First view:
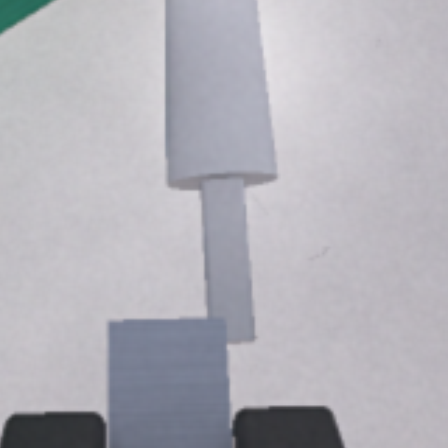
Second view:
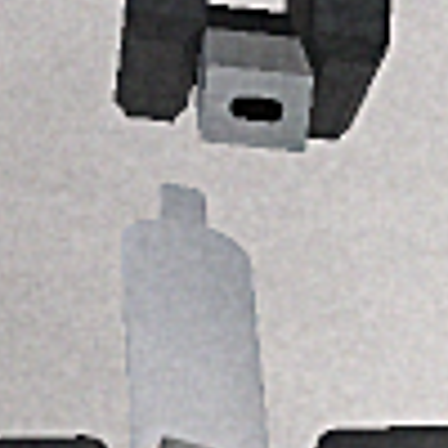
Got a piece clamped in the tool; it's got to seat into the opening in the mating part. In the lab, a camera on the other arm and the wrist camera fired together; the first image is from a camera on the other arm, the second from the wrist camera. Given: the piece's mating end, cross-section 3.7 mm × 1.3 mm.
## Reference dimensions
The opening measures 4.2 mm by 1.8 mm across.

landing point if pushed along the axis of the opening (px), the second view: [181, 193]
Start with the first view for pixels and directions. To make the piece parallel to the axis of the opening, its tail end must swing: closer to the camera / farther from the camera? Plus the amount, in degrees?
closer, 0.8 degrees
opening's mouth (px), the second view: [256, 108]
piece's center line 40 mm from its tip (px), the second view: [198, 425]
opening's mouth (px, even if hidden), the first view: [166, 327]
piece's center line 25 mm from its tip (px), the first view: [213, 46]
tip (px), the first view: [232, 342]
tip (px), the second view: [181, 194]
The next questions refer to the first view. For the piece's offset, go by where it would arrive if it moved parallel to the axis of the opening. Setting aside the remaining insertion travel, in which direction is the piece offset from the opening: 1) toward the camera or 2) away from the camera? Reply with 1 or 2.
2
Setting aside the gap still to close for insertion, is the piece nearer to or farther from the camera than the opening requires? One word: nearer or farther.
farther
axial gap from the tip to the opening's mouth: 0.2 mm
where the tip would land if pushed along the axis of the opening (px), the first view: [232, 344]
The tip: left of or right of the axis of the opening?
right
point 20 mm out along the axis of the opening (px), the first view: [160, 68]
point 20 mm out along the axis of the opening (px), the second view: [273, 186]
